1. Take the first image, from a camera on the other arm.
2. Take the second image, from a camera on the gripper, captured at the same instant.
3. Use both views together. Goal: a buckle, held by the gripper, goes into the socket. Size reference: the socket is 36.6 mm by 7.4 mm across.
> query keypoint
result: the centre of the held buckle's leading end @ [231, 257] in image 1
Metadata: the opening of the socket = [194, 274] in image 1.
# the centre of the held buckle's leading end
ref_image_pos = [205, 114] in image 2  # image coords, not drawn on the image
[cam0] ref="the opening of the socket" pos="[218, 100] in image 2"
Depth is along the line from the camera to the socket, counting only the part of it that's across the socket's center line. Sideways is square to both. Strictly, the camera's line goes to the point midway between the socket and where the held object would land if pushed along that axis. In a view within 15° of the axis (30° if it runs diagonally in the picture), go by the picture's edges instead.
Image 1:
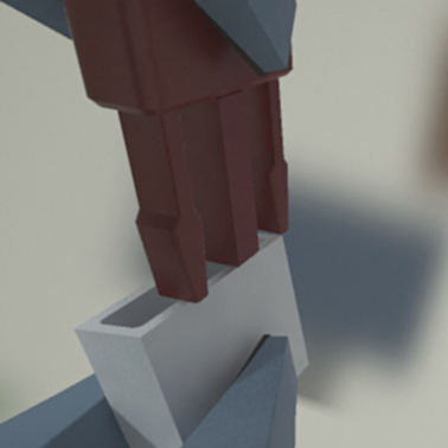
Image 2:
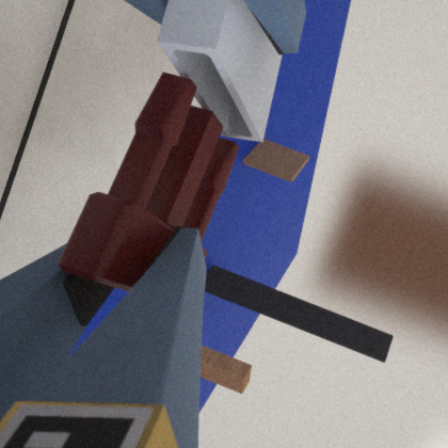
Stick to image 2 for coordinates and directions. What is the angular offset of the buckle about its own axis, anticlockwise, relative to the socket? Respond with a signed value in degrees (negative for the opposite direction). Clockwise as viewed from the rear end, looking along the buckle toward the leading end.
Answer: +3

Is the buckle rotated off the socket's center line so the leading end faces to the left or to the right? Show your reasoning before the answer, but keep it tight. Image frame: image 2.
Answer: Leading end at [205, 114]
30 mm back along its center line: [156, 231]
If it were straight, that would be at [174, 235]
The difference has a component of 19.1 px to the left
At about 4.8 px/mm, that's 19.1 / 4.8 = 4.0 mm
Its rear end leans asin(4.0 / 30) = 8° that way, so its leading end points to the right
So: Right

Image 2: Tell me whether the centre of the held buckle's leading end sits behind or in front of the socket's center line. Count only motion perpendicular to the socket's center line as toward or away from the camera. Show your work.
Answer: Image 2: leading end at [205, 114], socket at [218, 100]
Image 1: leading end at [231, 257], socket at [194, 274]
Let g be the gap along the axis, d the offset away from image 2's camera, and s the offset to the right in image 2
s ≈ -2.0 mm
In image 2 it looks 4.1 mm out along the axis: 0.91 g + 0.42 d = 4.1
In image 1 it looks 6.8 mm across the axis (right is positive): 0.91 d - 0.41 s = 6.8
Solving: g = 1.5 mm, d = 6.6 mm
So: Behind

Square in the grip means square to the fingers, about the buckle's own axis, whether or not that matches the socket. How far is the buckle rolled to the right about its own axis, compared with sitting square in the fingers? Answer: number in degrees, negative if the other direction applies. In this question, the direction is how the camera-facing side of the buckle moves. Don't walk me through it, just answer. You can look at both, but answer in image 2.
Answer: -3

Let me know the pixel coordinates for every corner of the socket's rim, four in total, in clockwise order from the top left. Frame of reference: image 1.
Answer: [95, 323], [235, 235], [268, 238], [138, 329]

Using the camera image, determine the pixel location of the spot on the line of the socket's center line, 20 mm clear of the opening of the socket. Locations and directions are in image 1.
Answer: [157, 157]

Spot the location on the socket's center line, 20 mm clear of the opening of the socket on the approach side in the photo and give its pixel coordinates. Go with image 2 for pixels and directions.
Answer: [198, 182]

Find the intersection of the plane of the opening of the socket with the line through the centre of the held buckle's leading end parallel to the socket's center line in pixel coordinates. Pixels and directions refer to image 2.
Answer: [207, 108]

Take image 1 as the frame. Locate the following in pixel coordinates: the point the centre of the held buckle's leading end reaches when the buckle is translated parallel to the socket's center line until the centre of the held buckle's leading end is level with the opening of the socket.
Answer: [234, 265]

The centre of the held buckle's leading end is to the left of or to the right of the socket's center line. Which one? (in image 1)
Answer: Right

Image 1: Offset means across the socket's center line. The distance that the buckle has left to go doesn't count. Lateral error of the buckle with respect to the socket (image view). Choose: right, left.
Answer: Right
